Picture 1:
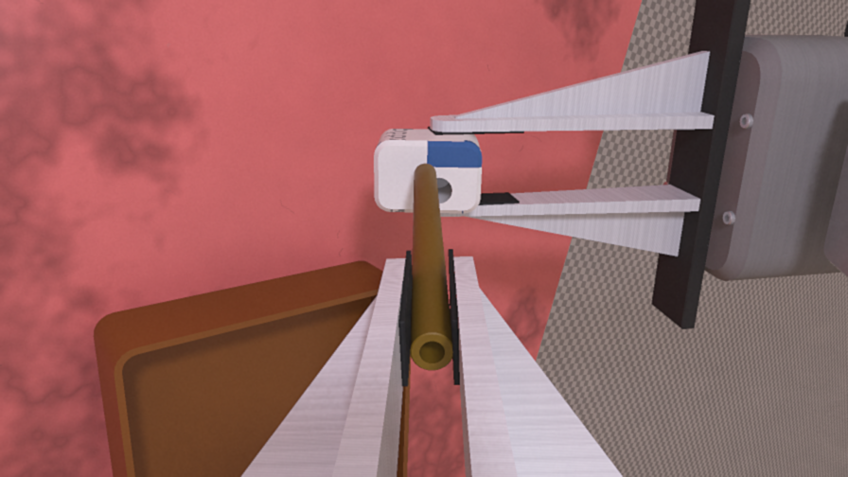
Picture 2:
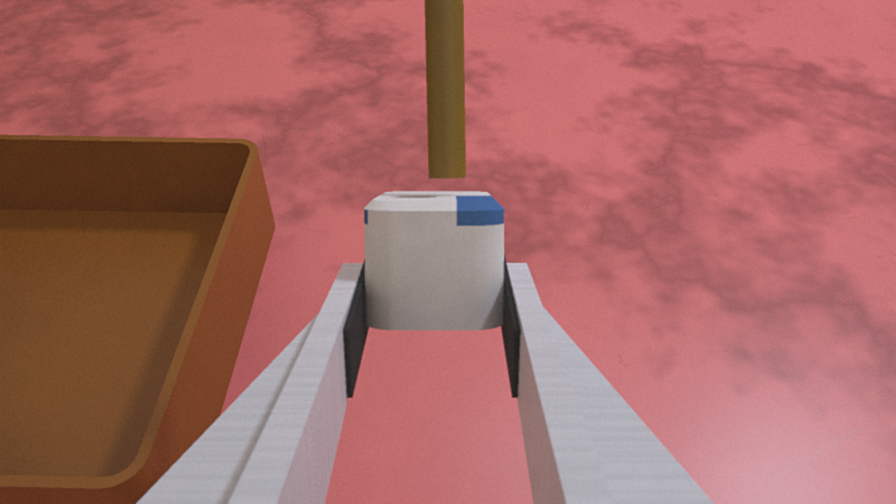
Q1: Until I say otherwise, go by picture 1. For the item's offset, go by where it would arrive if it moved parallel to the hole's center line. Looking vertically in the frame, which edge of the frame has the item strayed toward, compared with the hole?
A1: The top edge
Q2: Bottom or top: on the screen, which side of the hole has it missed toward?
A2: top
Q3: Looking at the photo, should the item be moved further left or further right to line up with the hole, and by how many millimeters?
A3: Further right, 4 mm
